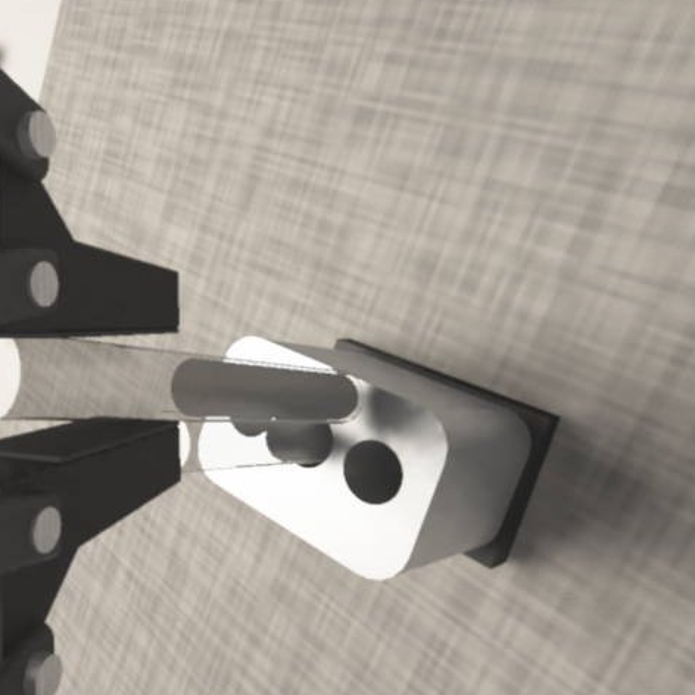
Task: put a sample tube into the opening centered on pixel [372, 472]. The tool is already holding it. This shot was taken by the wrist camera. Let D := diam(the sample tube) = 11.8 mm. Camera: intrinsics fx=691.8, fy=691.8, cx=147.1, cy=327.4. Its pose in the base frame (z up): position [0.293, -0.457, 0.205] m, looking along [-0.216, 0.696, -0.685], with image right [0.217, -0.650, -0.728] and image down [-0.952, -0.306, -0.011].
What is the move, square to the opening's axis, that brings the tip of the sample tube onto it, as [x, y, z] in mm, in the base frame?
[-13.8, -9.4, 1.3]
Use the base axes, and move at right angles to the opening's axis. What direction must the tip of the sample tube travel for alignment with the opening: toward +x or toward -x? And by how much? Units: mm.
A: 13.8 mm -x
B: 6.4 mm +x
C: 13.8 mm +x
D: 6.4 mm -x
A
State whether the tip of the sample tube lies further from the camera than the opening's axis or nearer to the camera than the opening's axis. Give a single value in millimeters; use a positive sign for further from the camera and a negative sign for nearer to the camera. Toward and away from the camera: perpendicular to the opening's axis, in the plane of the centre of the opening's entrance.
2.6
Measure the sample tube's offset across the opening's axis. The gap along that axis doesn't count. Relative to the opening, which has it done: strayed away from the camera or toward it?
away
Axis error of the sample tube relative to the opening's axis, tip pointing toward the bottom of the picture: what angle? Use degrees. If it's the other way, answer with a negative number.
0
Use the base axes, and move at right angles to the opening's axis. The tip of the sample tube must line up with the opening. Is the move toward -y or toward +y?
-y
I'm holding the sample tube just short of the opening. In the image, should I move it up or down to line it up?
down
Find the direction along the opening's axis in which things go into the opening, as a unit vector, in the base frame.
[-0.09, 0.00, -1.00]
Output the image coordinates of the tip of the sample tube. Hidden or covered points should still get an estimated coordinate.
(341, 396)
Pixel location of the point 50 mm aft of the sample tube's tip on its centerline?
(190, 387)
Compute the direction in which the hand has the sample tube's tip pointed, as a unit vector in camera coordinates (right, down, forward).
[0.71, 0.10, 0.70]
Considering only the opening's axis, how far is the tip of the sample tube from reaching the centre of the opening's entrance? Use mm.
6.4 mm
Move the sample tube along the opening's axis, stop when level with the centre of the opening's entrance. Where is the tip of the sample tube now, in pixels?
(355, 397)
